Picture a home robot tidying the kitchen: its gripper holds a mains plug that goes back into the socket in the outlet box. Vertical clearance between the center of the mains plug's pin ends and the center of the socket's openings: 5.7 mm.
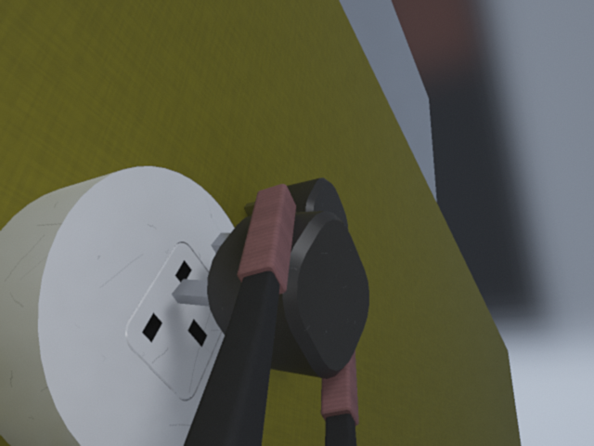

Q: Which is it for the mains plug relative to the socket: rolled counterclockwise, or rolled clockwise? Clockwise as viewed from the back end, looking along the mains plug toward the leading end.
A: Clockwise
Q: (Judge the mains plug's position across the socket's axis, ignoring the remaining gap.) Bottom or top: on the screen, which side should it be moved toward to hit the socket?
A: bottom
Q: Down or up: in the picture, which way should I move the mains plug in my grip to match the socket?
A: down
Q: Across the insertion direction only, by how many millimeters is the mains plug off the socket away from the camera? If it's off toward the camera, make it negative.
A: +8.2 mm
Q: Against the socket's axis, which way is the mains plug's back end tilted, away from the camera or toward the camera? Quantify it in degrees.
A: Toward, 7 degrees
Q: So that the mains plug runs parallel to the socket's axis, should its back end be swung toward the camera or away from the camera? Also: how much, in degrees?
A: Away, 7 degrees
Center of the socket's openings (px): (185, 318)
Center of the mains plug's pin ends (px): (213, 287)
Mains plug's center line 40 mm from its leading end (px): (316, 293)
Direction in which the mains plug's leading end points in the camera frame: [-0.84, 0.03, 0.55]
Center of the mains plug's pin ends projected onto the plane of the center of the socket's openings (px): (199, 289)
